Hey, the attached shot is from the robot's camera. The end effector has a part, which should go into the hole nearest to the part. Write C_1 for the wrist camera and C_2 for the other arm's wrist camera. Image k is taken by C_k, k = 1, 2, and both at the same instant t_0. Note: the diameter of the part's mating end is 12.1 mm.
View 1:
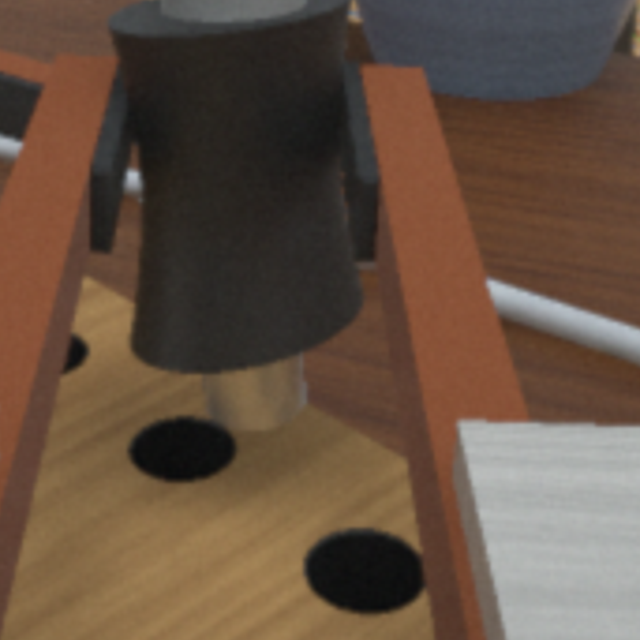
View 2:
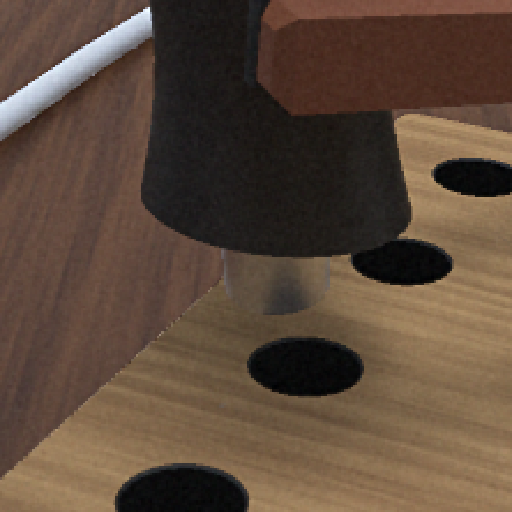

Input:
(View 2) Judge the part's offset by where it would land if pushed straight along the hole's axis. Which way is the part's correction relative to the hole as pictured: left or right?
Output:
Right
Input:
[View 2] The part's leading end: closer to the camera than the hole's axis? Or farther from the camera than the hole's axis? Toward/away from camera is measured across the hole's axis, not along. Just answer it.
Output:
Farther
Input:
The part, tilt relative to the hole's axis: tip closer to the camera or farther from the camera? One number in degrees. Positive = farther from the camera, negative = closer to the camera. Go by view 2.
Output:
4
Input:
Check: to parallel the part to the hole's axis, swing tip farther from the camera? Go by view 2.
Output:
No
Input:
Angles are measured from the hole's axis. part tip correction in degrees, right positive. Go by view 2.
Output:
-3
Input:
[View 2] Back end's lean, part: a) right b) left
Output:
b
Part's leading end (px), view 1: [254, 405]
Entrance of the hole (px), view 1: [182, 448]
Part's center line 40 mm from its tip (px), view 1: [237, 82]
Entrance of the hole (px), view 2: [305, 366]
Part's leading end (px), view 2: [277, 287]
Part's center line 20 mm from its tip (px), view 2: [272, 132]
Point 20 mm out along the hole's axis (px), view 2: [313, 204]
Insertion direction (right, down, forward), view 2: [-0.07, 0.92, 0.39]
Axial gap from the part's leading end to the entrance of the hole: 6 mm
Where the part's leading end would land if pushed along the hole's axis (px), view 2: [275, 329]
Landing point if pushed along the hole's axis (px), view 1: [254, 446]
